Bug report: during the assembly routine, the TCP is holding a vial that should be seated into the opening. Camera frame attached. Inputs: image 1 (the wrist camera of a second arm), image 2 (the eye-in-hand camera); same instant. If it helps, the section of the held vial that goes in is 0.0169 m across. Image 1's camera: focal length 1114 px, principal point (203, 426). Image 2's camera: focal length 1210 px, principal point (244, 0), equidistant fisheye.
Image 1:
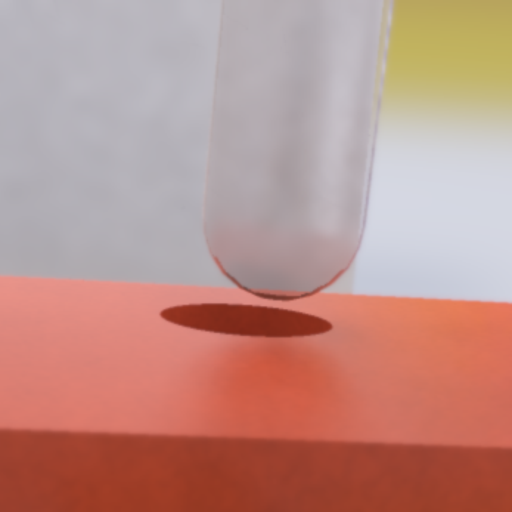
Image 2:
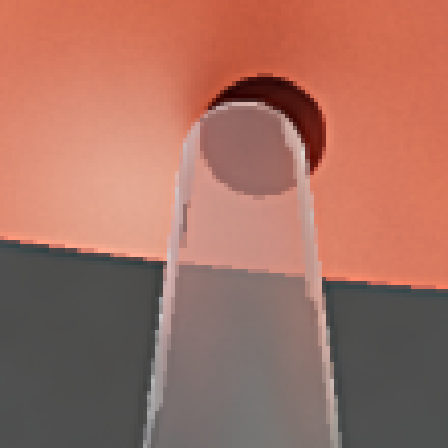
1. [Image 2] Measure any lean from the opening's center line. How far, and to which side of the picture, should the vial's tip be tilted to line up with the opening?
3° to the left
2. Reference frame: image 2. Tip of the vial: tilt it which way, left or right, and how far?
3° to the left
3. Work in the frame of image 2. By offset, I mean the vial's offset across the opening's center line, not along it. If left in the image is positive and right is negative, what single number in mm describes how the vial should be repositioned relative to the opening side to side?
-2.8 mm
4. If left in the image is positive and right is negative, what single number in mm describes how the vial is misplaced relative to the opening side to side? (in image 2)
+2.8 mm
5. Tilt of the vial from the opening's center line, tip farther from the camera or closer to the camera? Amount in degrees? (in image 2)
3 degrees closer
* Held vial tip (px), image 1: (275, 298)
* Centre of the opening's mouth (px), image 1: (246, 319)
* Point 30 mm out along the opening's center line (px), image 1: (269, 14)
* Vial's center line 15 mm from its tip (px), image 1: (290, 151)
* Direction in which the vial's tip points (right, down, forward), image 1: [-0.09, 0.97, 0.21]
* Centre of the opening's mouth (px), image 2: (263, 137)
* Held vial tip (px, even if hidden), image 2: (243, 141)
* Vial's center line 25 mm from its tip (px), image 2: (243, 218)
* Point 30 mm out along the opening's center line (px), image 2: (277, 217)
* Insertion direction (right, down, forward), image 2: [-0.04, -0.21, 0.98]
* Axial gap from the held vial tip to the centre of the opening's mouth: 2.3 mm
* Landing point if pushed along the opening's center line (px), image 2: (242, 136)
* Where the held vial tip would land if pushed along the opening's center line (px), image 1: (273, 320)
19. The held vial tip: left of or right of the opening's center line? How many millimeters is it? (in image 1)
2.8 mm right
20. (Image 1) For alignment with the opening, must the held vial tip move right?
No
